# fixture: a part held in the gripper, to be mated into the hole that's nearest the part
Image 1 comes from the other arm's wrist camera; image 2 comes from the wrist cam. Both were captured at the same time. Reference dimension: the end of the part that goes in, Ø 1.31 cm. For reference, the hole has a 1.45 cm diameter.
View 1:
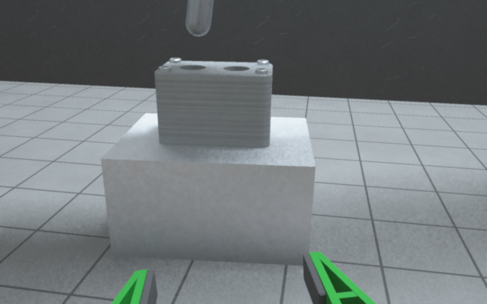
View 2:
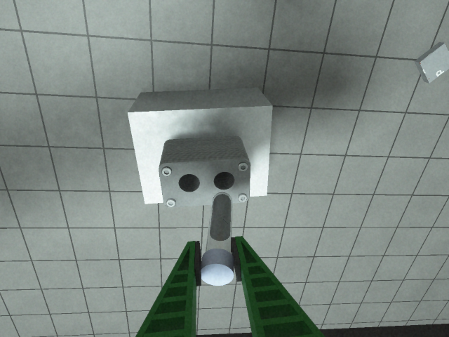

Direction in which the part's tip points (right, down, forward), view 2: [0.04, -0.54, 0.84]
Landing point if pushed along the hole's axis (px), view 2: [220, 182]
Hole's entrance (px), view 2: [224, 180]

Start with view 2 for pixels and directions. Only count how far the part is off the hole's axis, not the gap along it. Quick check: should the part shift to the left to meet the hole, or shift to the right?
It should shift to the right.

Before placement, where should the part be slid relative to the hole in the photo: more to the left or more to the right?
It should be slid more to the right.

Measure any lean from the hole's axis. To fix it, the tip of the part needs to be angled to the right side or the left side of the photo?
It needs to be angled to the left side.

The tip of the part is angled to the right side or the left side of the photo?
It is angled to the right side.
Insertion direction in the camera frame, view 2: [-0.09, -0.48, 0.87]
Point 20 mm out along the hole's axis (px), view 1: [191, 29]
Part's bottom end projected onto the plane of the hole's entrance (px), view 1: [197, 67]
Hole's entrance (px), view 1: [192, 67]
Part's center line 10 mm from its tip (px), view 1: [199, 16]
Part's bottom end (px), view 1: [196, 35]
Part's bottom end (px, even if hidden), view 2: [222, 196]
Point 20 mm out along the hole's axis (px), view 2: [227, 197]

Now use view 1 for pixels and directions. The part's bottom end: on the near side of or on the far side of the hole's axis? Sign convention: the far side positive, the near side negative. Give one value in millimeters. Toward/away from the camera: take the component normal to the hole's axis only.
0.6

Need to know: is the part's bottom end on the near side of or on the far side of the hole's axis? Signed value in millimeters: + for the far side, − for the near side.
0.6

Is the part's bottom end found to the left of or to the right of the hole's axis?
Right

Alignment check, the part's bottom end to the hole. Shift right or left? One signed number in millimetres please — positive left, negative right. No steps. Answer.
2.6
